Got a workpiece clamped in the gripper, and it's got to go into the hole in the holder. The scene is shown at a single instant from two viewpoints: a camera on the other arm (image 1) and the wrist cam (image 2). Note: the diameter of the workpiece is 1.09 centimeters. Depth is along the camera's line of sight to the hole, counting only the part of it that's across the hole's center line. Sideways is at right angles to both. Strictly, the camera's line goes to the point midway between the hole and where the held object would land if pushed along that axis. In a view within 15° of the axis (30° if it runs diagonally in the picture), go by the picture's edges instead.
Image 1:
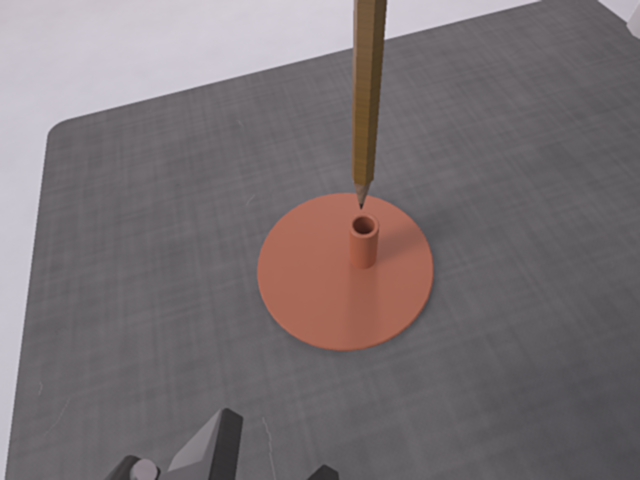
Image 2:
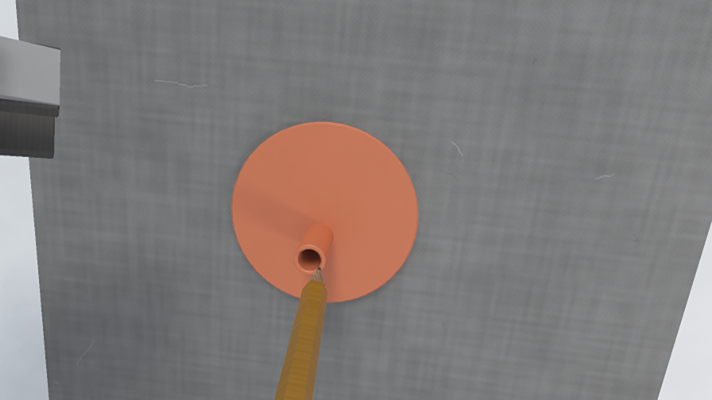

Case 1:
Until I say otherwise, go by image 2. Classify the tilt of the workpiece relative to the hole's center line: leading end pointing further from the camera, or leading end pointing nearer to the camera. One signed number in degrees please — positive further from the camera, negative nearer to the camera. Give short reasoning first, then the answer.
If it were straight, the workpiece would be seen about 24° from end-on
It's seen about 26° from end-on
Its back end leans 26 - 24 = 2° further from the camera, so its leading end points nearer to the camera
Answer: -2

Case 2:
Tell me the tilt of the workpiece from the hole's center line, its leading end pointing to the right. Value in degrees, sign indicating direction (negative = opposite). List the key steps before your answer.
Leading end at [319, 267]
50 mm back along its center line: [308, 326]
If it were straight, that would be at [299, 320]
The difference has a component of 10.0 px to the right
At about 2.7 px/mm, that's 10.0 / 2.7 = 3.7 mm
Its back end leans asin(3.7 / 50) = 4° that way, so its leading end points to the left
Answer: -4

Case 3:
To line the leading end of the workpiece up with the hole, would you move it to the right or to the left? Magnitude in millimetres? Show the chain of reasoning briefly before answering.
Leading end at [319, 267], hole at [309, 260]
Gap along the axis ≈ 6.1 mm
Pushed straight in, it lands at [321, 262]
Its miss has a component of 12.3 px to the right
Scale that way ≈ 2.05 px/mm
Offset = 12.3 / 2.05 = 6.0 mm
Answer: 6.0 mm left
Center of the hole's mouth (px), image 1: [363, 224]
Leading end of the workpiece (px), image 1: [361, 208]
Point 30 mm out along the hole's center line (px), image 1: [364, 188]
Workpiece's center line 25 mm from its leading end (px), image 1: [362, 173]
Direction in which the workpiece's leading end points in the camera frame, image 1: [0.05, 0.58, 0.81]
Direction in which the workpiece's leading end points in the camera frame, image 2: [0.02, -0.29, 0.96]
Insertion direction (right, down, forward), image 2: [0.08, -0.24, 0.97]
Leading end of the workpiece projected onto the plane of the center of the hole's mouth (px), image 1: [361, 215]

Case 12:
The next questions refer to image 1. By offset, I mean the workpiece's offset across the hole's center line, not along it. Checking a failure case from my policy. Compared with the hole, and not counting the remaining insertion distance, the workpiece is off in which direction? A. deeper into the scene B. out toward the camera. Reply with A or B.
A

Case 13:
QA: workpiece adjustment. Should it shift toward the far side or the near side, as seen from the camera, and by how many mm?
Near side, 5.9 mm
